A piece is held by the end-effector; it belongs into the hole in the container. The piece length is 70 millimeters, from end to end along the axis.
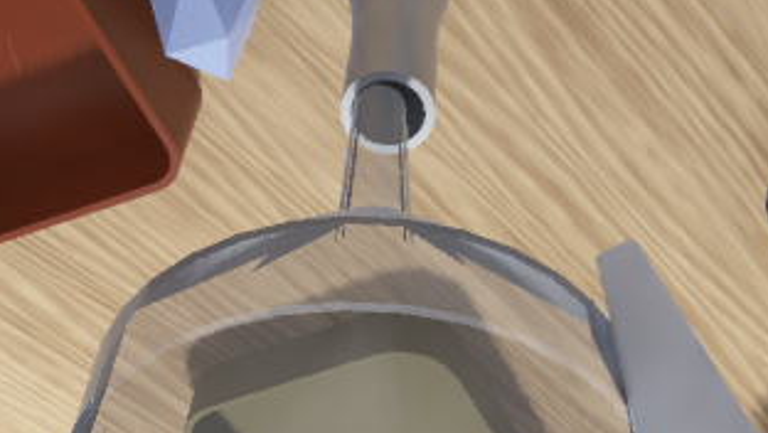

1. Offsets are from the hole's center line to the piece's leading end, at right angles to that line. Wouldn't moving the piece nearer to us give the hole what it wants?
No
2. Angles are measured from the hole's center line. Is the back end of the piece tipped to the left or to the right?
right
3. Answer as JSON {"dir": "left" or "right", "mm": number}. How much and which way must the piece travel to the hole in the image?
{"dir": "right", "mm": 1}
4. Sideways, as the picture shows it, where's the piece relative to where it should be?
Too far left
